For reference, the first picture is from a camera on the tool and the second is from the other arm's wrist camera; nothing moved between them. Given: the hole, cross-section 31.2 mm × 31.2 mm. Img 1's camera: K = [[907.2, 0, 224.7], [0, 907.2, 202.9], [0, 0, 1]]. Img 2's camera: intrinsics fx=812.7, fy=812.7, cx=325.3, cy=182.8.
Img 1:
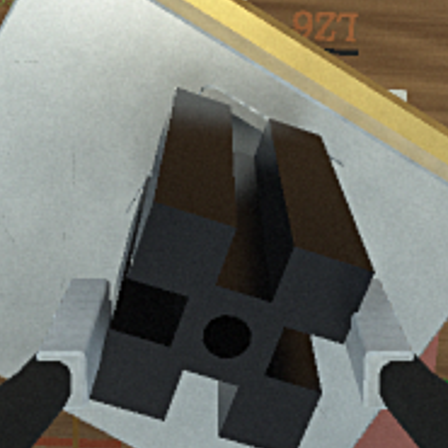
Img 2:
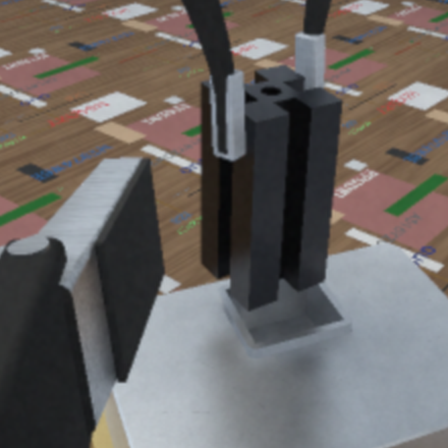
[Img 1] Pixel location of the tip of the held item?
(224, 180)
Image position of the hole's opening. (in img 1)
(234, 198)
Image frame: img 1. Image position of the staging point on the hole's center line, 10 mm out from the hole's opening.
(235, 212)
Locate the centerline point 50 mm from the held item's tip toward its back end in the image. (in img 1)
(226, 285)
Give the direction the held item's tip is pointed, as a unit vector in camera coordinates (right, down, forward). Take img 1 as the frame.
[-0.01, -0.34, 0.94]
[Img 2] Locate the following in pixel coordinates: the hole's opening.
(283, 304)
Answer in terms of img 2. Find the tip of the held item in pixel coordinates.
(262, 272)
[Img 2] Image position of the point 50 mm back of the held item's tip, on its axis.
(268, 139)
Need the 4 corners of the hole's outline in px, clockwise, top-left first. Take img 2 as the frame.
(224, 289), (307, 269), (344, 319), (255, 343)
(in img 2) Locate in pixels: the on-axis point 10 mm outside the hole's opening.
(283, 280)
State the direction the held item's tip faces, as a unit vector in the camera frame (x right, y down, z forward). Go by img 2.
[-0.08, 0.86, 0.51]
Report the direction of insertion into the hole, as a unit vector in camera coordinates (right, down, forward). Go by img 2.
[-0.02, 0.88, 0.48]
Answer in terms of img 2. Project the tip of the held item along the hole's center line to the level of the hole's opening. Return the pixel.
(262, 300)
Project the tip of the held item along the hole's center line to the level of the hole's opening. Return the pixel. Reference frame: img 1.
(224, 166)
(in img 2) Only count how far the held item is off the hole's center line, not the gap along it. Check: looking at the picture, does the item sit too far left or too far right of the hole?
Too far left
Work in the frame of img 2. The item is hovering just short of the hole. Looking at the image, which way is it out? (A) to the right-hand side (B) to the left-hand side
B
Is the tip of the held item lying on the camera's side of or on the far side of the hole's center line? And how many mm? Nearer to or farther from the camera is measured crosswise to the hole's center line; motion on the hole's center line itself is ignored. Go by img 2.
Far side, 2.6 mm
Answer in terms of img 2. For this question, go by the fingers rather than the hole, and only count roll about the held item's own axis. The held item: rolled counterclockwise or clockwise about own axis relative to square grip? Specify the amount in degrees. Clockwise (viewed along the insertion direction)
Clockwise, 19 degrees
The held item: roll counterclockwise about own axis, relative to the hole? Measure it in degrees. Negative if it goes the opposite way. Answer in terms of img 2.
13
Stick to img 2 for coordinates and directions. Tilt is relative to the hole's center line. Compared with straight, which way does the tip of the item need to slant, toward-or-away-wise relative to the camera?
Toward the camera
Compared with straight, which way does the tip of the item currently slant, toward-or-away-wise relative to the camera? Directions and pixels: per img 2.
Away from the camera
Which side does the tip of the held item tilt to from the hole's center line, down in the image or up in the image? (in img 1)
Up
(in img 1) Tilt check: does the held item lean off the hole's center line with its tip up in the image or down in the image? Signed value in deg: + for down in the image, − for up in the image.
-4
